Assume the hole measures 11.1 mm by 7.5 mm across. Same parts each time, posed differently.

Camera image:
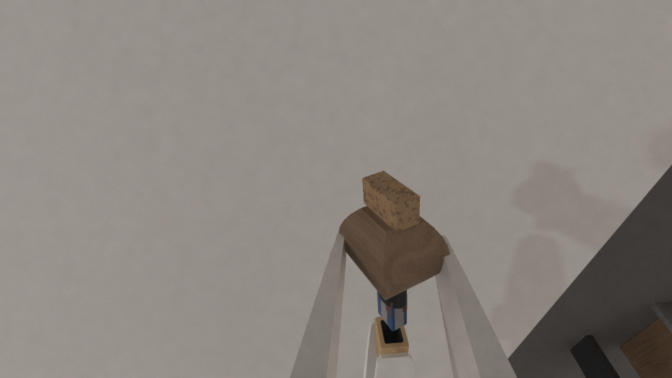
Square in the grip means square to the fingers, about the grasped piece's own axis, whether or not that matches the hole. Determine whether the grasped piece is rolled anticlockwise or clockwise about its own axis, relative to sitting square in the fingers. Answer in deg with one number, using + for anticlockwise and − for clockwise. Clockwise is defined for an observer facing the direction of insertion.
32

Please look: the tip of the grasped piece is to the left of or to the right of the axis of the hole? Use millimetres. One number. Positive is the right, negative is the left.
0

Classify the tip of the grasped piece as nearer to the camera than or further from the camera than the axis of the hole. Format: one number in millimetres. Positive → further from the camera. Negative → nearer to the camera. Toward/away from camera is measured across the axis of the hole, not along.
0

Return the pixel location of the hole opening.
(391, 330)

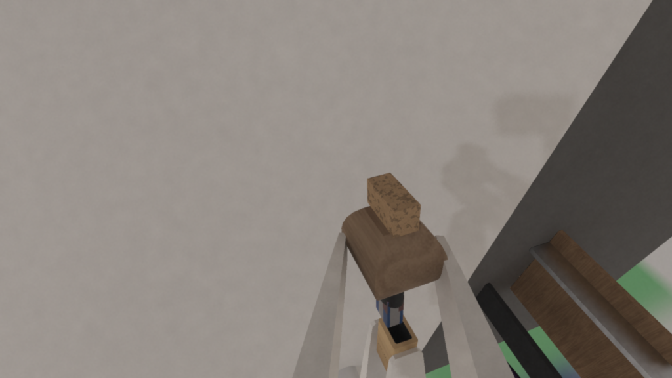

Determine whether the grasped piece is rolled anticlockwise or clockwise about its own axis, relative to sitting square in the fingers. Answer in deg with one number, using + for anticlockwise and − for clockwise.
24

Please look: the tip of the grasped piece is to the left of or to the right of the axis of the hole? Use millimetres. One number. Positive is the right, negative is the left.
-4

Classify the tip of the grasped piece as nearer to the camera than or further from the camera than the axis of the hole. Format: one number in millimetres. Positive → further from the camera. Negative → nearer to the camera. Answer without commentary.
1

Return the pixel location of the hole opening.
(397, 329)

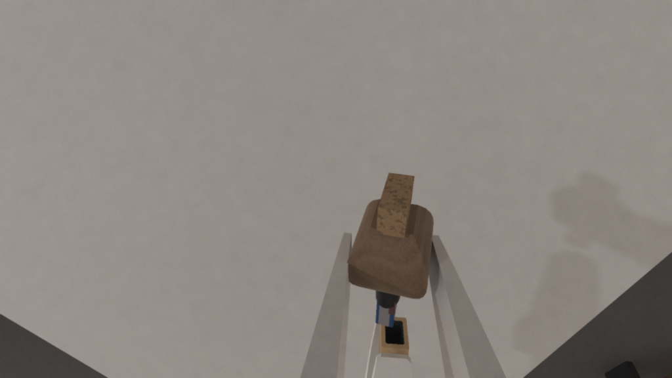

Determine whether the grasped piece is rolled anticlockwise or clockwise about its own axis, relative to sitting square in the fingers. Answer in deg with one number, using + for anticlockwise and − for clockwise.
-11

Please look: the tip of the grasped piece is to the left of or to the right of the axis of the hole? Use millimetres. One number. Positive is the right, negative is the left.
-4

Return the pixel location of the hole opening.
(394, 331)

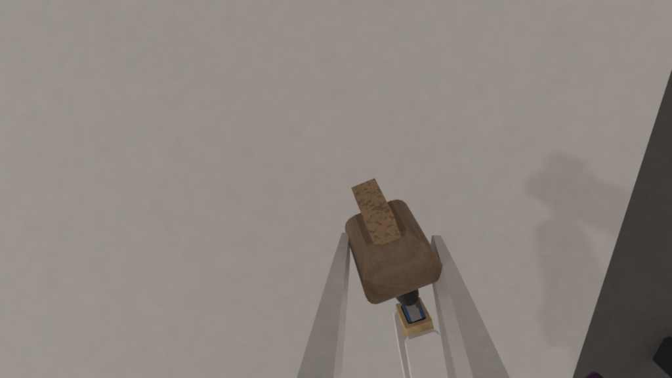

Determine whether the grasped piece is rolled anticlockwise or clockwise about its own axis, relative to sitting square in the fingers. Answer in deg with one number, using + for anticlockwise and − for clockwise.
16

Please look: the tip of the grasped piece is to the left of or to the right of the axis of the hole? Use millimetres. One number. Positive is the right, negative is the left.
0

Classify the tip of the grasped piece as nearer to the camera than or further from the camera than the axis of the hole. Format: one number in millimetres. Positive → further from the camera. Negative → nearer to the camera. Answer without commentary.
-2

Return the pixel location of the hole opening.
(412, 312)

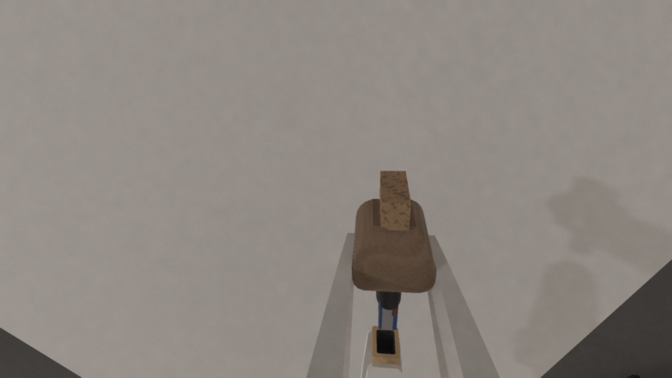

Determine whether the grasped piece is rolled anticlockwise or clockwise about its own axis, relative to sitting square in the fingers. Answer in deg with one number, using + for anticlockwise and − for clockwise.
0

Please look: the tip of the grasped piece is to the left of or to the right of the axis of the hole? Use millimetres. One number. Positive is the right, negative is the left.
0

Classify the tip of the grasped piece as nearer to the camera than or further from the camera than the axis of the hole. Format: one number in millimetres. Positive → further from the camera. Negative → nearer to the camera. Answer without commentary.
0

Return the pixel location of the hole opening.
(385, 341)

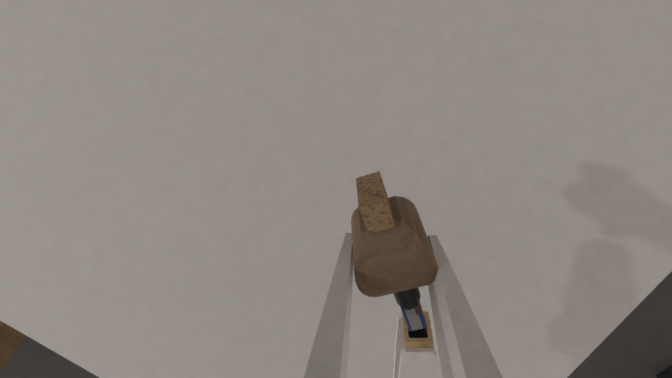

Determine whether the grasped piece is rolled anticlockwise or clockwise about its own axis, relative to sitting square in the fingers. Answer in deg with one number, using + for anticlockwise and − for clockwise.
5

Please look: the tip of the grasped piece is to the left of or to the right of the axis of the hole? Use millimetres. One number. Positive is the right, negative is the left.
0

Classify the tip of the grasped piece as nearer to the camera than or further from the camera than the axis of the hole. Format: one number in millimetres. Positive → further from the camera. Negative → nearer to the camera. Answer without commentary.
-5

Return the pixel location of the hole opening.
(416, 326)

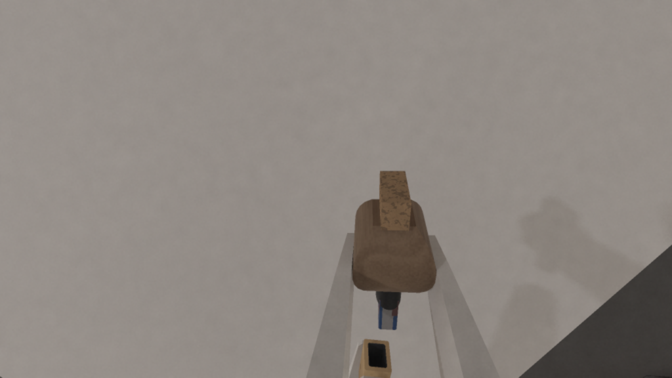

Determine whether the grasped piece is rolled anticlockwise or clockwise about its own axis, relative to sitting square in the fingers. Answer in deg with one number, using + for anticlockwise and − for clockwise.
1

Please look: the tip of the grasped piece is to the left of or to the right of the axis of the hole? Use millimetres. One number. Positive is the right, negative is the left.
1

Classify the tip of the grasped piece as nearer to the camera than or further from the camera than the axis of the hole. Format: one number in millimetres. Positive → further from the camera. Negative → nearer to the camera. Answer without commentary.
2

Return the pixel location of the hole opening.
(377, 354)

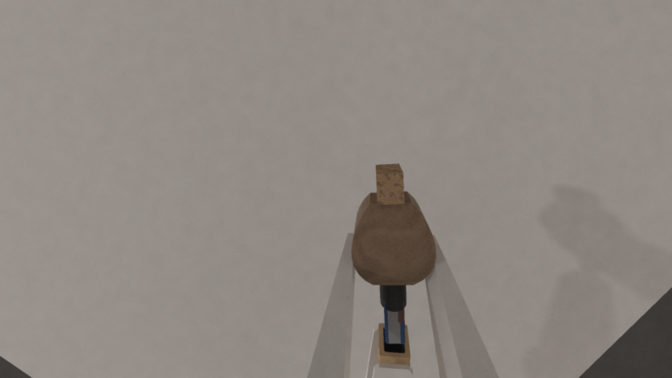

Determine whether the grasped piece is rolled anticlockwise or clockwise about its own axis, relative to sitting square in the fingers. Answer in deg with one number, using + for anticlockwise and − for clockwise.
0

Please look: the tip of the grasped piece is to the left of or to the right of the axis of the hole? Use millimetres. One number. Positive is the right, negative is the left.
0

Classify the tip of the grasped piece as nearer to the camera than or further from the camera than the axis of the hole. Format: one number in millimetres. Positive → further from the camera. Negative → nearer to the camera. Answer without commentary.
-2

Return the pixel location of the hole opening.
(393, 339)
